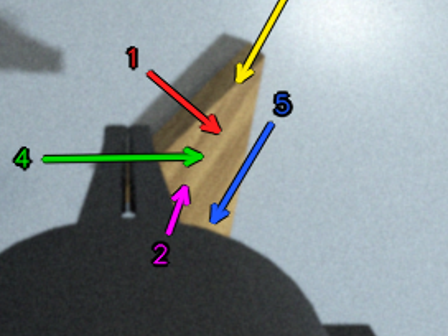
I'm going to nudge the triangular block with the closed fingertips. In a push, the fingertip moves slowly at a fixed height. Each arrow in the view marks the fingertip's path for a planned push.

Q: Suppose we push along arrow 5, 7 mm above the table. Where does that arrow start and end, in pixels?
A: From (271, 124) to (213, 220)

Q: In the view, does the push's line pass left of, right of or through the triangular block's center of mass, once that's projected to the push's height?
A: Right of it

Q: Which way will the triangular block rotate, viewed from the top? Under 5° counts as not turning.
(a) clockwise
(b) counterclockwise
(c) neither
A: a
